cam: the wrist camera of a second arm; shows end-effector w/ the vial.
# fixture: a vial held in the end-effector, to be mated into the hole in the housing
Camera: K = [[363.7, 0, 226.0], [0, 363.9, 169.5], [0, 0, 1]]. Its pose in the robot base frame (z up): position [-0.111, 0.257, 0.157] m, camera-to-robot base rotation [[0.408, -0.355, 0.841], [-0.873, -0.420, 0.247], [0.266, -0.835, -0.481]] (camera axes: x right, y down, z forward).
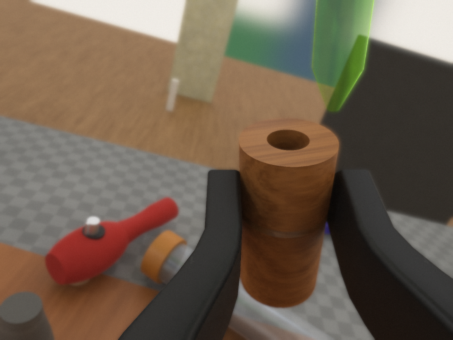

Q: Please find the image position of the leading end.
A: (332,109)
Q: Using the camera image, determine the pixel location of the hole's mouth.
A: (288,139)
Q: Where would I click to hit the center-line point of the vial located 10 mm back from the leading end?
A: (338,53)
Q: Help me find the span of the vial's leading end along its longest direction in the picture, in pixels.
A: 12 px
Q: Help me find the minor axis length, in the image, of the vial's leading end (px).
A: 5 px
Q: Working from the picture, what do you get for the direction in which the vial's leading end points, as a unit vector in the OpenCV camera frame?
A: [0.06, 0.84, 0.54]
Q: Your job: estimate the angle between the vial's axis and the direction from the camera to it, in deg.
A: 66°
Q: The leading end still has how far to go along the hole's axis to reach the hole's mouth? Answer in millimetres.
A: 10.9 mm
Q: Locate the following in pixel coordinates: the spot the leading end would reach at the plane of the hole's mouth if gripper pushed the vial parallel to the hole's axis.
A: (325,160)
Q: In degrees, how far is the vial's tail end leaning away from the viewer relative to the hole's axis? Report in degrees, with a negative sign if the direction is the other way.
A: 1
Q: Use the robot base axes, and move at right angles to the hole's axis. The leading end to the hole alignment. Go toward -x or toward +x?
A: +x
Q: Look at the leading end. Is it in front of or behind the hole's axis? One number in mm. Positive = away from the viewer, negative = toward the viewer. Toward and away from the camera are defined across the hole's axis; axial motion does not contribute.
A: -7.0
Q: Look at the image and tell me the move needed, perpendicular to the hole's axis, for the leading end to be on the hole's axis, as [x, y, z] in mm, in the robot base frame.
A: [5.3, 9.1, -1.2]
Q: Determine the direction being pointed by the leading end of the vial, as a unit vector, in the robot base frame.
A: [0.18, -0.27, -0.95]
